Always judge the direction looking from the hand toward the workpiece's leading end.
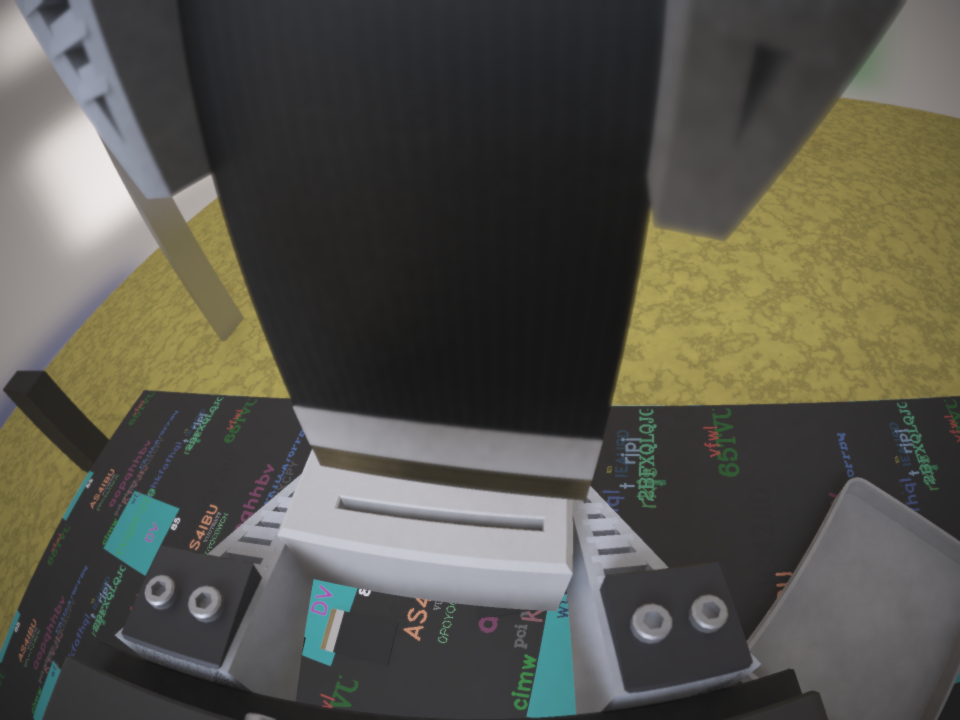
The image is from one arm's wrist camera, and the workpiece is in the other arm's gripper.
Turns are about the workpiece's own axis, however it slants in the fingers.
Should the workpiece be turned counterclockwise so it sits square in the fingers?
no

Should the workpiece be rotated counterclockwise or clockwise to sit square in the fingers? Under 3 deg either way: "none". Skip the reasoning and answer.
clockwise
